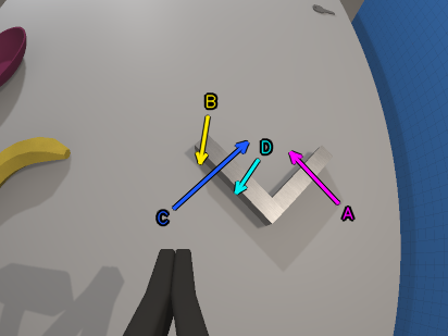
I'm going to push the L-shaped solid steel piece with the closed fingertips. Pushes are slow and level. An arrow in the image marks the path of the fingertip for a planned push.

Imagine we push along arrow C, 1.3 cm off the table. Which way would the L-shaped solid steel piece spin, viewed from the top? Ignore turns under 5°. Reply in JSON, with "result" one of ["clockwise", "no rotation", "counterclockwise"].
{"result": "clockwise"}
